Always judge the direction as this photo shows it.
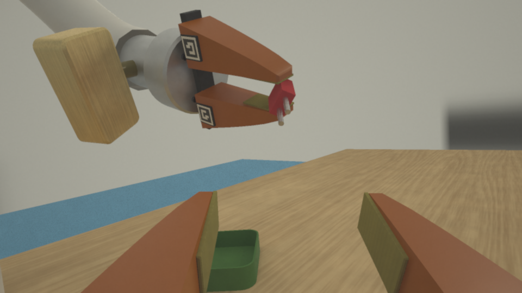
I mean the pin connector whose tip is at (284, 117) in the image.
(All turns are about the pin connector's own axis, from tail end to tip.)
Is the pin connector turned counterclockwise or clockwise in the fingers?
clockwise
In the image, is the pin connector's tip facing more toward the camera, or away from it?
toward
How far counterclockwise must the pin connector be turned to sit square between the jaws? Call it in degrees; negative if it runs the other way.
29
